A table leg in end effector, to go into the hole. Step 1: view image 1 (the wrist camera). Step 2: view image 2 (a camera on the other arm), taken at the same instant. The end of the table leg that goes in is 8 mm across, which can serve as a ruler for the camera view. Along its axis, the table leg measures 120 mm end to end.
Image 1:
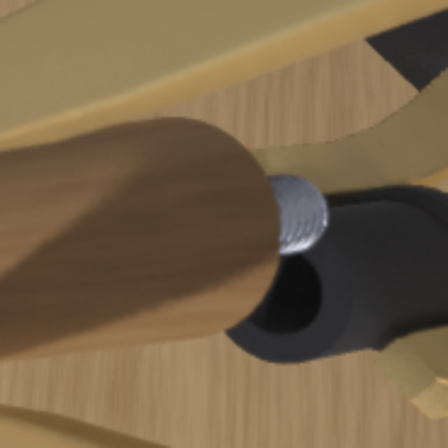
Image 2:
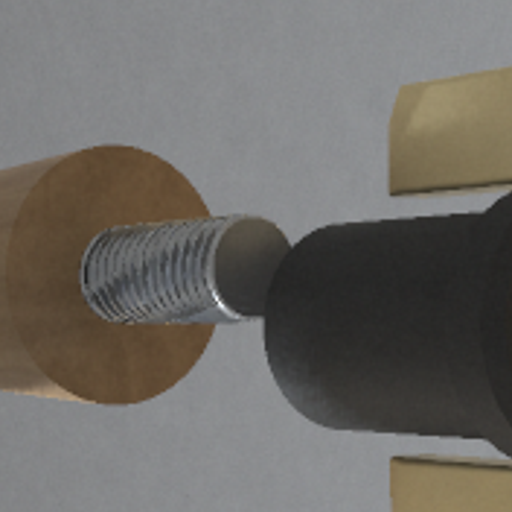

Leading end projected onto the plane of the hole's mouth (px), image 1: [298, 211]
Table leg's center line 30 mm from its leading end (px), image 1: [85, 240]

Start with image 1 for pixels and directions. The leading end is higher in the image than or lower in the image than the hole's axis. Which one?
Higher

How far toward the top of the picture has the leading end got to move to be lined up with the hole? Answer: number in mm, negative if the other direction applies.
-7.5
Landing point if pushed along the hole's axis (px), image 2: [266, 267]
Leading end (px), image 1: [289, 212]

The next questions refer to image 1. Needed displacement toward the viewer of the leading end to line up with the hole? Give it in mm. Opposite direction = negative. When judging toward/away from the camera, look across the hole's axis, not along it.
-3.7

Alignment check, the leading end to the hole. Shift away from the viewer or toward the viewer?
Away
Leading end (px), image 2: [254, 267]
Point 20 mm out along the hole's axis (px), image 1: [148, 312]
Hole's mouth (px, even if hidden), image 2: [346, 326]
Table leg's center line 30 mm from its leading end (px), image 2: [40, 279]

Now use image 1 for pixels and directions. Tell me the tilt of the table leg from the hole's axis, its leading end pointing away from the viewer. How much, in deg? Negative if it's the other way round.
0

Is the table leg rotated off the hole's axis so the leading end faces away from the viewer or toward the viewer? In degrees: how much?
0°
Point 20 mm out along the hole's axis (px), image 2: [186, 328]
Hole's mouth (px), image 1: [277, 290]

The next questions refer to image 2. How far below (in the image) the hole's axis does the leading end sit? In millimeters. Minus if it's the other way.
-4.5

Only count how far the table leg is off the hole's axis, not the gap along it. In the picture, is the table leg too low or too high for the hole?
It's too high in the picture.
